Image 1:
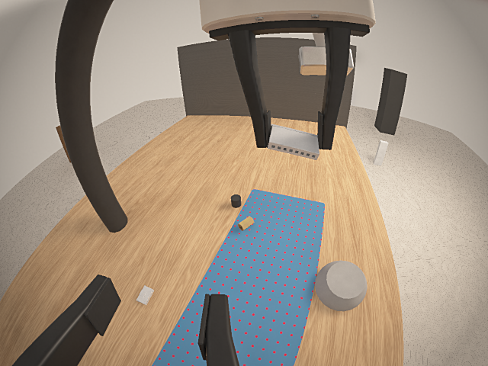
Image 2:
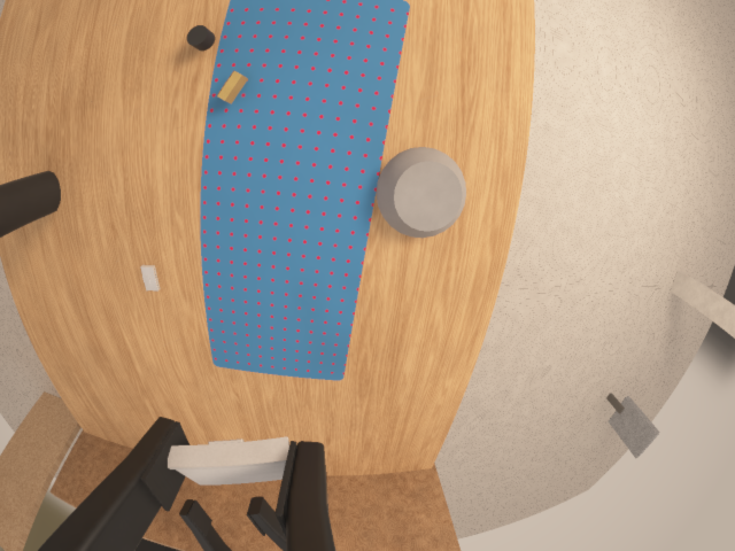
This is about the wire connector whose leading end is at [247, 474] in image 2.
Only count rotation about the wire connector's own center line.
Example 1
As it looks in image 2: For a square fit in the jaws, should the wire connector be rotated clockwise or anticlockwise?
Clockwise
